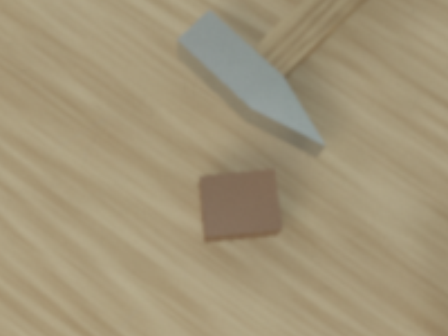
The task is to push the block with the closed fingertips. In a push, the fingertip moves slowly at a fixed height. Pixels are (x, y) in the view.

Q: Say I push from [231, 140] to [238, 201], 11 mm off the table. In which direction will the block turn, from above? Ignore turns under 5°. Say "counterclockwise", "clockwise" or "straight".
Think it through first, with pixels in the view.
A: In the view, it goes mostly down.
The center of mass is at [238, 206].
The push's line passes through the center of mass.
Pushing down, through the center of mass, slides it with almost no turn.
Answer: straight
